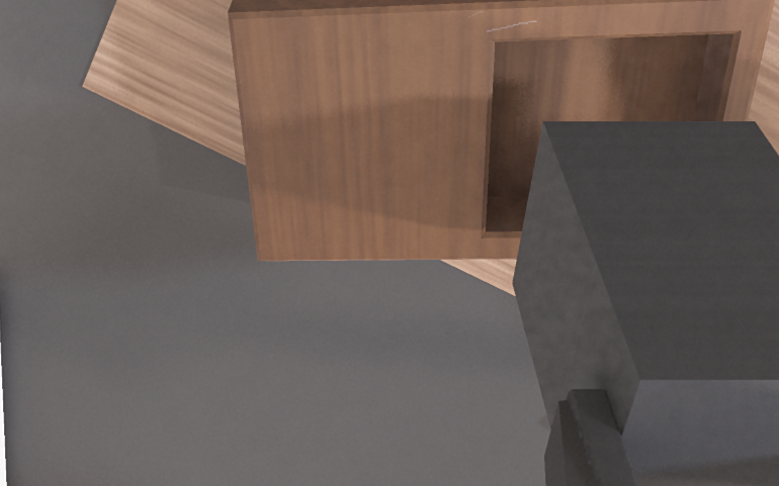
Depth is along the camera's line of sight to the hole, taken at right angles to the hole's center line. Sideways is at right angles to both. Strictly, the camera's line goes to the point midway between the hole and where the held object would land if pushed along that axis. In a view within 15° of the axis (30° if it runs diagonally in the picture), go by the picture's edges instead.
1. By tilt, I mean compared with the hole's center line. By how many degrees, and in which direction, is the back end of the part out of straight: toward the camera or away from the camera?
5°, away from the camera
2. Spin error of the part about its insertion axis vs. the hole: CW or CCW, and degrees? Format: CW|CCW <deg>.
CW 5
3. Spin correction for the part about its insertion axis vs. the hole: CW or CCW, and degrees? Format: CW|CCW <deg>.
CCW 5
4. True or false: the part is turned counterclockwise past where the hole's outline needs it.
False
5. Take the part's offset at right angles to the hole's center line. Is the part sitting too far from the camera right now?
Yes
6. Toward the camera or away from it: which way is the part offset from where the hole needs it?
Away
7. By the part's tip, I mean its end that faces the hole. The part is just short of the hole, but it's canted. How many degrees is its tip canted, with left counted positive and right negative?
+3°
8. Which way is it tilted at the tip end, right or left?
left
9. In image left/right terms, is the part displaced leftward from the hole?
No
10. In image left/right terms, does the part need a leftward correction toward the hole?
Yes
